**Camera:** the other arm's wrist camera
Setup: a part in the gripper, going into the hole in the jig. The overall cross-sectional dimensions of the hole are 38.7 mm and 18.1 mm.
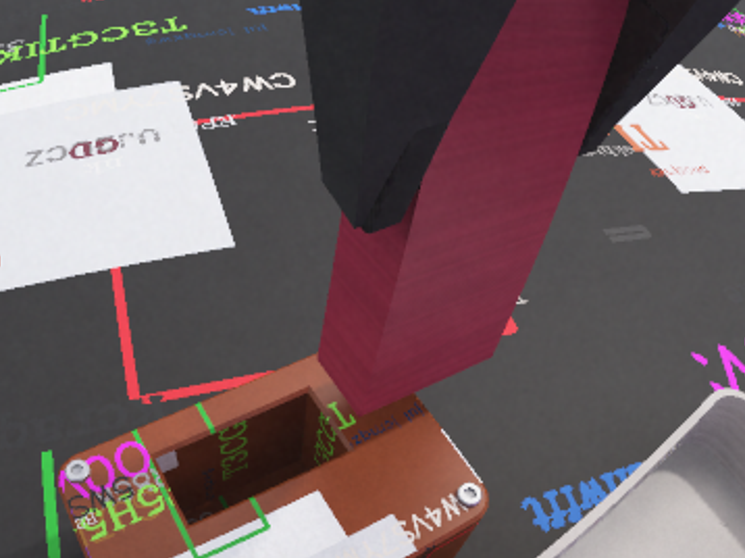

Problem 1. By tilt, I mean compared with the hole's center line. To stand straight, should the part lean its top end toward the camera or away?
toward
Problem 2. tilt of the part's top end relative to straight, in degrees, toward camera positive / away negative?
-2°
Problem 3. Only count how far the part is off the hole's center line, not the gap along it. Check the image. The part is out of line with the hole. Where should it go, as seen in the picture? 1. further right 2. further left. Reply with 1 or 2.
2
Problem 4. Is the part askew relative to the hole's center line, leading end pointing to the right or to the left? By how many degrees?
left, 2°
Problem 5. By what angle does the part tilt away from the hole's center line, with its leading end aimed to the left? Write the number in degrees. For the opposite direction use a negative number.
+2
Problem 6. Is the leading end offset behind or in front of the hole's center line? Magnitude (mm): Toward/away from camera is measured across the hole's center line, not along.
behind, 23.0 mm
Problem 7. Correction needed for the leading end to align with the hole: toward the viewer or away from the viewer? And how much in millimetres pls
toward, 23.0 mm
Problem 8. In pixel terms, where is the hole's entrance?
[252, 453]
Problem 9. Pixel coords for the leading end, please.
[407, 358]
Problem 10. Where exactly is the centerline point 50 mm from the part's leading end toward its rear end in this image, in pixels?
[466, 168]
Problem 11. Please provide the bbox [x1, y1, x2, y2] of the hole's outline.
[154, 389, 349, 523]
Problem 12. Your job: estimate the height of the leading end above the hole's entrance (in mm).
12.4 mm
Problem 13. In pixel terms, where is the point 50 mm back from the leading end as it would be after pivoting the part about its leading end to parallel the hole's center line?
[454, 171]
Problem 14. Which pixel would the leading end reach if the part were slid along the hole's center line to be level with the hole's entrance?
[398, 390]
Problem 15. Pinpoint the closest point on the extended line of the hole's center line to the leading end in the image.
[251, 422]
